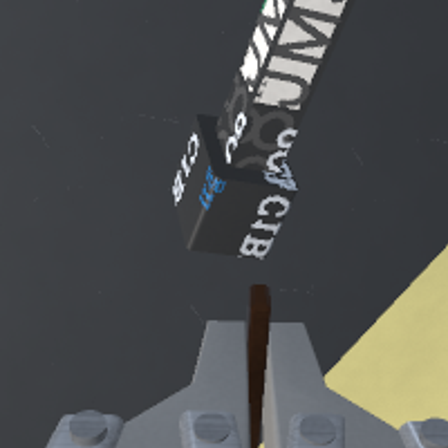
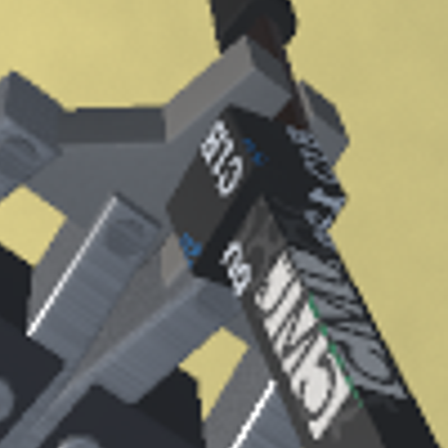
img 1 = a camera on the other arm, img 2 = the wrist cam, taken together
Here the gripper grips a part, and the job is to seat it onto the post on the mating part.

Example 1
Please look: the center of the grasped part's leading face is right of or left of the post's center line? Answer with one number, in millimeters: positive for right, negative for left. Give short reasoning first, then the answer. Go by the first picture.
Leading end at [216, 221], post at [260, 293]
Gap along the axis ≈ 13.2 mm
Pushed straight on, it lands at [213, 301]
Its miss has a component of 46.5 px left
Scale that way ≈ 7.23 px/mm
Offset = 46.5 / 7.23 = 6.4 mm
Answer: -6.4
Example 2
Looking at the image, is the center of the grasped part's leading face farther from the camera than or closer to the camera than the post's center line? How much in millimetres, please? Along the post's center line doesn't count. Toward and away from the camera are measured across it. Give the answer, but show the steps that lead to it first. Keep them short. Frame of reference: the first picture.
The first picture: leading end at [216, 221], post at [260, 293]
The second picture: leading end at [239, 171], post at [289, 151]
Let g be the gap along the axis, d the offset away from the first picture's camera, and s the offset to the right in the first picture
s ≈ -6.4 mm
In the first picture it looks 8.7 mm out along the axis: 0.78 g + 0.63 d + 0.02 s = 8.7
In the second picture it looks -5.4 mm across the axis (right is positive): 0.85 d + 0.53 s = -5.4
Solving: g = 13.2 mm, d = -2.4 mm
Answer: 2.4 mm closer
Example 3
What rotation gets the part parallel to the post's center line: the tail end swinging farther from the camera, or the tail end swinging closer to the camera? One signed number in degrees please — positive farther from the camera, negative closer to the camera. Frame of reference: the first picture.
+2
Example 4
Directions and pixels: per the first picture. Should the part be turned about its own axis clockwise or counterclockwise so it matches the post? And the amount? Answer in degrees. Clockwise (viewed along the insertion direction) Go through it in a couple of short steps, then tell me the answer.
Across its leading end, its midline runs from [177, 216] to [254, 226]
Matched to the post, that would run from [176, 210] to [256, 232]
So it's rolled about 12° counterclockwise
Answer: 12 degrees clockwise
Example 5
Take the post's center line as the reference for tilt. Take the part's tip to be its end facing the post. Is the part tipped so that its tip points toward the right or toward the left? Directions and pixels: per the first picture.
Its tip points toward the left.
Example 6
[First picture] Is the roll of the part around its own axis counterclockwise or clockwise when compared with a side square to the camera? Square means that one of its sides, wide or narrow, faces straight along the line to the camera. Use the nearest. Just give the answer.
Counterclockwise
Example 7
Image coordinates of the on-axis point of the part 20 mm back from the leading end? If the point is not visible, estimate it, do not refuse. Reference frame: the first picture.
[270, 91]
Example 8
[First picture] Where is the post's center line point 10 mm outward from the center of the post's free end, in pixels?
[265, 234]
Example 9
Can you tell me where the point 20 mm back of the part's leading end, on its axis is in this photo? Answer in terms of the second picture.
[294, 287]
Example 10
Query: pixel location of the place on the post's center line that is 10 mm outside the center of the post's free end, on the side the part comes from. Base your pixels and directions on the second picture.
[298, 183]
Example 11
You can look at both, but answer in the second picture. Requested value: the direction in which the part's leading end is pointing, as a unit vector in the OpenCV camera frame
[-0.33, -0.54, 0.78]
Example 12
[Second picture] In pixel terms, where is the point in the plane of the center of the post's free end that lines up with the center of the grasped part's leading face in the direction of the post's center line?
[231, 129]
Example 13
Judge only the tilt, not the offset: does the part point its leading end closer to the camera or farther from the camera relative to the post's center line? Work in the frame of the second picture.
Closer
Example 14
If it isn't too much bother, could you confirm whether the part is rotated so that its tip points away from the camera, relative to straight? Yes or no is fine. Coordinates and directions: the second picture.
No
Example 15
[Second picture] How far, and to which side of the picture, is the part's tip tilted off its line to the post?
8° to the left
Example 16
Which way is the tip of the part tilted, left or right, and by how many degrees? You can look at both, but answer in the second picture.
Left, 8 degrees
